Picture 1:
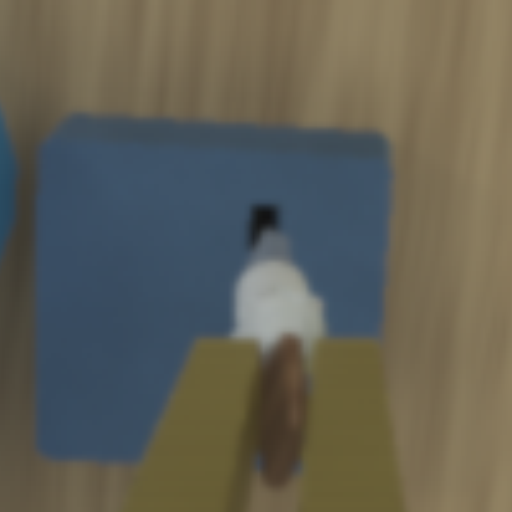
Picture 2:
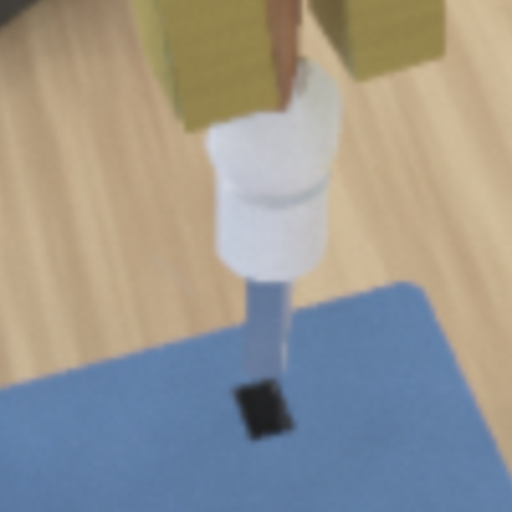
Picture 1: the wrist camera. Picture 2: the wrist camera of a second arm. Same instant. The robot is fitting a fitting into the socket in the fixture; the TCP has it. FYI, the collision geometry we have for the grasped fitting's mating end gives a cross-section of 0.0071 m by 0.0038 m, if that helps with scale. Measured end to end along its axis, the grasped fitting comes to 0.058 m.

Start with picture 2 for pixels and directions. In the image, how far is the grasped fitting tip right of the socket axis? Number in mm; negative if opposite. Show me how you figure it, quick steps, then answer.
Tip at [267, 353], socket at [263, 408]
Gap along the axis ≈ 8.4 mm
Pushed straight in, it lands at [276, 411]
Its miss has a component of 12.1 px right
Scale that way ≈ 9.76 px/mm
Offset = 12.1 / 9.76 = 1.2 mm
=> 1.2
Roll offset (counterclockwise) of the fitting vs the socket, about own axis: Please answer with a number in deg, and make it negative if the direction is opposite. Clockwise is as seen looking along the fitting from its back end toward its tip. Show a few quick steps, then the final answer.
Across its tip, its midline runs from [248, 351] to [286, 355]
Matched to the socket, that would run from [248, 356] to [285, 350]
So it's rolled about 24° clockwise
=> -24
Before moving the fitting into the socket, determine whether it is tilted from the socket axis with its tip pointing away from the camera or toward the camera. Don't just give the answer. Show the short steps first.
Tip at [267, 353]
30 mm back along its center line: [275, 128]
If it were straight, that would be at [231, 120]
The difference has a component of 12.4 px toward the camera
At about 7.0 px/mm, that's 12.4 / 7.0 = 1.8 mm
Its back end leans asin(1.8 / 30) = 3° that way, so its tip points away from the camera
=> Away
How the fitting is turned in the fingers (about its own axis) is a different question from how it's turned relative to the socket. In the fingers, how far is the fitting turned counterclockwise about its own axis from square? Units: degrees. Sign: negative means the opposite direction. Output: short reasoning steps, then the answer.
Across its tip, its midline runs from [248, 351] to [286, 355]
Square in the fingers, that would run from [249, 357] to [285, 349]
So it's rolled about 27° clockwise
=> -27
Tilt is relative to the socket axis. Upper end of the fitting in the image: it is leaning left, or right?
right
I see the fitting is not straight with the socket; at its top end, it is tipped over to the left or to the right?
It is tipped to the right.
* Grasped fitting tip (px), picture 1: [266, 250]
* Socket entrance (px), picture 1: [263, 227]
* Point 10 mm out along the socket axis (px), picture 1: [259, 248]
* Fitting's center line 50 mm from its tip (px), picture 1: [284, 420]
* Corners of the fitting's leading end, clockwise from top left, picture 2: [253, 325], [291, 330], [281, 381], [242, 377]
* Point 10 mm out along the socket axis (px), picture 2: [252, 339]
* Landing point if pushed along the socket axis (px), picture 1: [270, 233]
